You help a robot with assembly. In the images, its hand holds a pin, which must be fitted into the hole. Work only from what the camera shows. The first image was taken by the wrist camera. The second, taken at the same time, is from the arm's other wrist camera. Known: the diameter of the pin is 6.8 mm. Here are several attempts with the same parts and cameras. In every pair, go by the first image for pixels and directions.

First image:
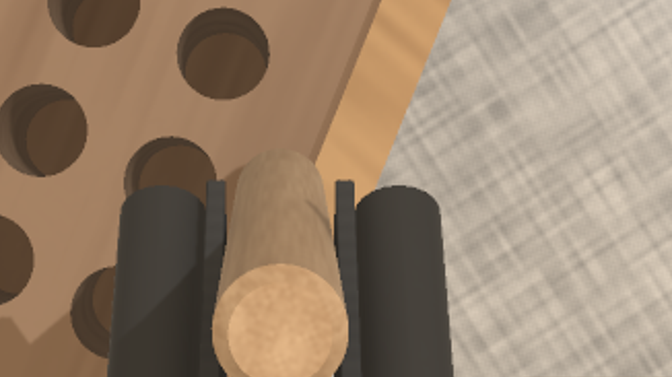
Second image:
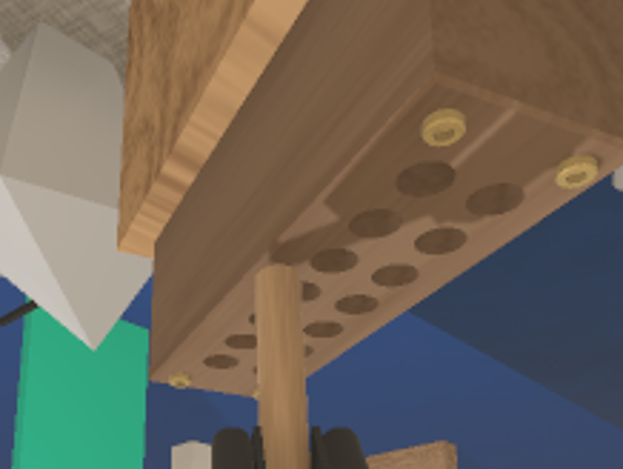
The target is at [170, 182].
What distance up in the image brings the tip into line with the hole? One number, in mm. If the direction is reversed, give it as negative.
0.6

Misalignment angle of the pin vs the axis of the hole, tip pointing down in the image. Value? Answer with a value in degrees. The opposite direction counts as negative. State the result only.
-7

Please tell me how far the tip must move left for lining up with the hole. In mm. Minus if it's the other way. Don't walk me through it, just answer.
8.8

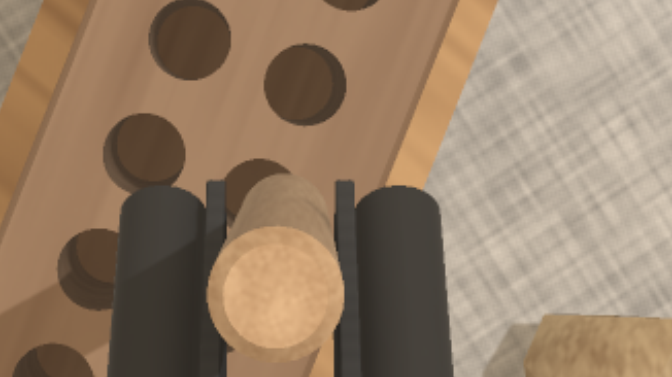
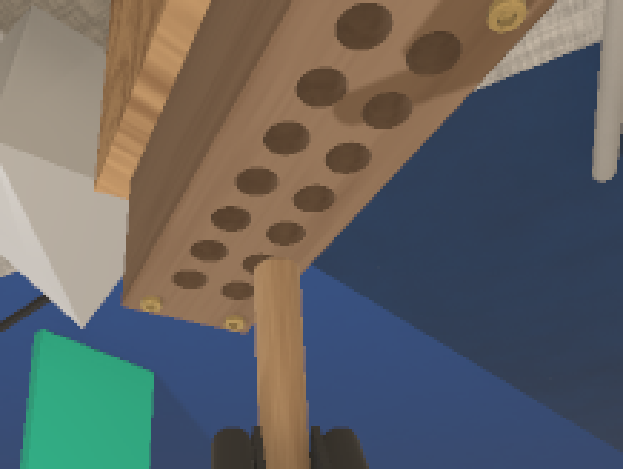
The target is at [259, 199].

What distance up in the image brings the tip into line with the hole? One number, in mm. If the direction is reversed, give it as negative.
-0.2

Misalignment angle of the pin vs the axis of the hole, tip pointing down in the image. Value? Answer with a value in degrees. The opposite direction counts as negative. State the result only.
0

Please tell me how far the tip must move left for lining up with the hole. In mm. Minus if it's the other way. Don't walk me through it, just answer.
1.6

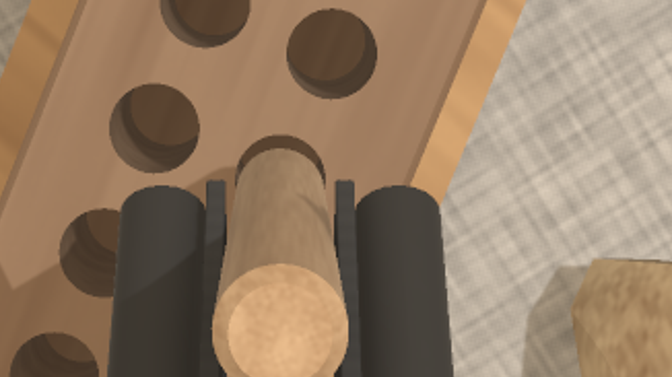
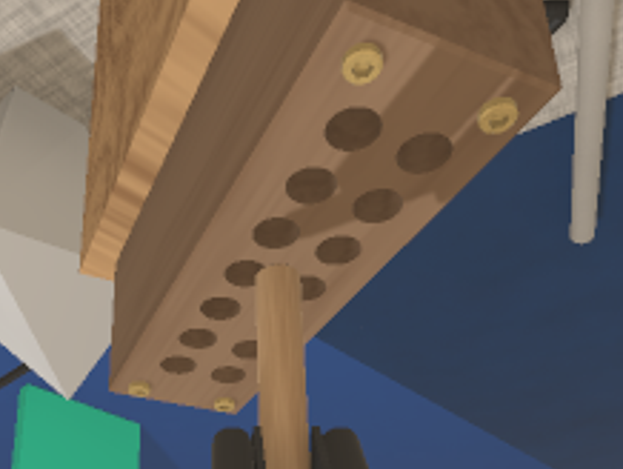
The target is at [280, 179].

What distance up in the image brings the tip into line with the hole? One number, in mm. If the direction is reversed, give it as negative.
0.0

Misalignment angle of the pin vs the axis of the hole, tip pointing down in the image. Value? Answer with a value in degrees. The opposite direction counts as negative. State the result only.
0

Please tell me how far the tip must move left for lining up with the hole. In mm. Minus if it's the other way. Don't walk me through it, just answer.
0.0
